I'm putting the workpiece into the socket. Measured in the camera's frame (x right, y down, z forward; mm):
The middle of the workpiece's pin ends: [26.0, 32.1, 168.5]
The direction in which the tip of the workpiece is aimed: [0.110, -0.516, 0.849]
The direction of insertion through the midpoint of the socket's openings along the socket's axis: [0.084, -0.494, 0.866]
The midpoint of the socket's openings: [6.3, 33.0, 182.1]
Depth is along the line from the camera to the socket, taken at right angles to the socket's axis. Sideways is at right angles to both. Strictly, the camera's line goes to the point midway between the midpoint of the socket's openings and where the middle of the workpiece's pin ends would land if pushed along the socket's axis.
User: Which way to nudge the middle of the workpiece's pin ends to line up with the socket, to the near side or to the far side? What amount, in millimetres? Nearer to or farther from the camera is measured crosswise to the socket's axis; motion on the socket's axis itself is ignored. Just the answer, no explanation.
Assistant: 6.7 mm to the far side
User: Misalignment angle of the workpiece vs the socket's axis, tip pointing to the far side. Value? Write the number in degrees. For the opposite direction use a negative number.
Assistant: -2
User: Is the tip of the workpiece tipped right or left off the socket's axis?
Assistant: right
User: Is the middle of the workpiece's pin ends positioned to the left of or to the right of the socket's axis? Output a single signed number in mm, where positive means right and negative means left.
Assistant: 20.9
